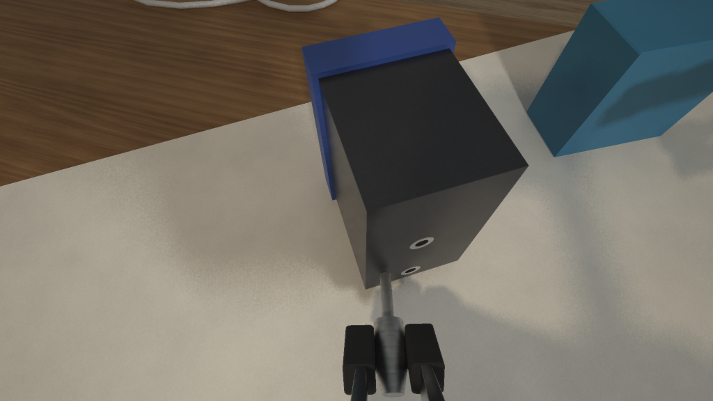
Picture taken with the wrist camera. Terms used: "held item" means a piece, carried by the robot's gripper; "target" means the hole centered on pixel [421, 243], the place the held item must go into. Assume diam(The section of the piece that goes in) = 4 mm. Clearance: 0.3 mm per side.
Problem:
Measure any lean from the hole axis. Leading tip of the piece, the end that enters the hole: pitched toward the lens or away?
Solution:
Away
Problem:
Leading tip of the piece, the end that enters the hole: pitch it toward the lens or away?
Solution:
Toward the lens
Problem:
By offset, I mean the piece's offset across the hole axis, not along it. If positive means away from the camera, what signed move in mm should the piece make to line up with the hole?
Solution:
-17 mm
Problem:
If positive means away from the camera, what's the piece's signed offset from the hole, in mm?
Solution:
+17 mm
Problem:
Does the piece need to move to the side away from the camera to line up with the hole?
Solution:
No
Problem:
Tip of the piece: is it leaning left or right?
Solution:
Right.
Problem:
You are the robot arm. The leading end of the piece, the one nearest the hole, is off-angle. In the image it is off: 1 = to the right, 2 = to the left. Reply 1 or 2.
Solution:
1
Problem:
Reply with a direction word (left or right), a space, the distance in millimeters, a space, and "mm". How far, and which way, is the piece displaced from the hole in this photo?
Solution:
left 15 mm
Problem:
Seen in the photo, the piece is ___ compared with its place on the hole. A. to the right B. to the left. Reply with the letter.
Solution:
B
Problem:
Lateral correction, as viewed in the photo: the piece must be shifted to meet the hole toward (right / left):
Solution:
Right
